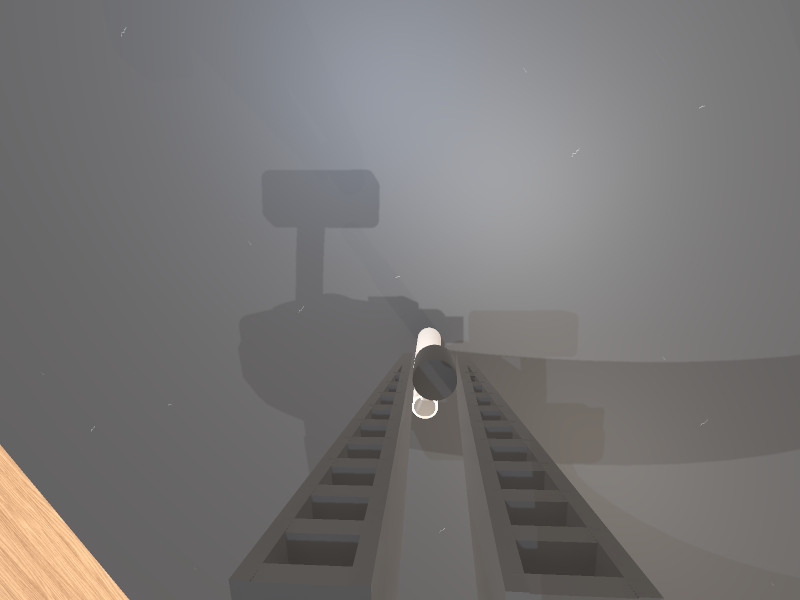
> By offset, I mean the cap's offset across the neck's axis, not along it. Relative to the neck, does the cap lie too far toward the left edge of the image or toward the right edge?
It lies too far toward the right edge.
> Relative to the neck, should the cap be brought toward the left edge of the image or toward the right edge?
It should be brought toward the left edge.
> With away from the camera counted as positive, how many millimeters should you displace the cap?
26.1 mm
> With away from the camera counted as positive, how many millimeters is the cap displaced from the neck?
-26.1 mm
